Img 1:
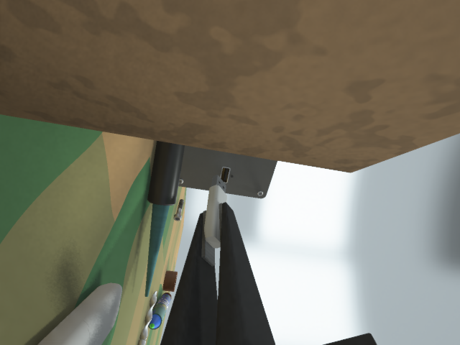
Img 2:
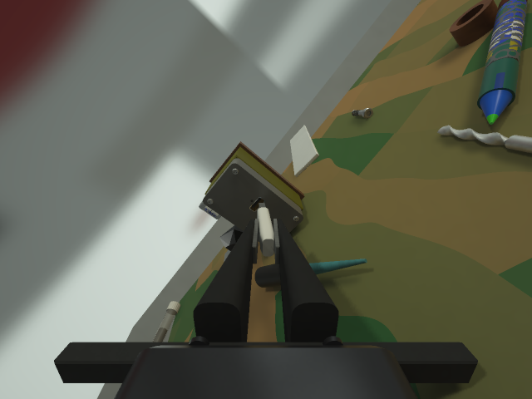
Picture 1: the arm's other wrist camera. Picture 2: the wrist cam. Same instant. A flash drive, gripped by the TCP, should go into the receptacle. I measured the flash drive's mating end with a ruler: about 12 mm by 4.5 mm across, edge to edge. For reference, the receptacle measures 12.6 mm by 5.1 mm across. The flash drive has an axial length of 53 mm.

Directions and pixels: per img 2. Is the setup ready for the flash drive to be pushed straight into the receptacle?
No. Tilt the flash drive's back end 4 deg left and 6 deg away from the camera, pivoting on its leading end. Twist it 41 deg clockwise, as seen from its back end. Move the flash drive 3.9 mm left and 0.9 mm towards the camera. Then slide it straight in.
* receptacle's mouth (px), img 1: [224, 175]
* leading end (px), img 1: [219, 181]
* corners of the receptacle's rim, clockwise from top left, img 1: [222, 167], [229, 168], [226, 182], [220, 181]
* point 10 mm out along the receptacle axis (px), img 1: [224, 182]
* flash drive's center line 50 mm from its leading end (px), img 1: [214, 238]
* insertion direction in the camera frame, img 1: [0.00, -0.52, 0.85]
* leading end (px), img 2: [261, 209]
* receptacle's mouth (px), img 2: [257, 204]
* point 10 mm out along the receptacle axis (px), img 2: [256, 210]
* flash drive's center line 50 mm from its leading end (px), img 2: [267, 245]
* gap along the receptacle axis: 6.5 mm
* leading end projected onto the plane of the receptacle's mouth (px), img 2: [262, 205]
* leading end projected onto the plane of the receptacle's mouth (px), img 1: [219, 176]
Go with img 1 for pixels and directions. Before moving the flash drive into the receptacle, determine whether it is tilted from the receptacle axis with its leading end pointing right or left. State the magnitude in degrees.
right, 1 deg
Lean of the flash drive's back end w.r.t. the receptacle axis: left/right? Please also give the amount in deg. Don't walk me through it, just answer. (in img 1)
left, 1 deg
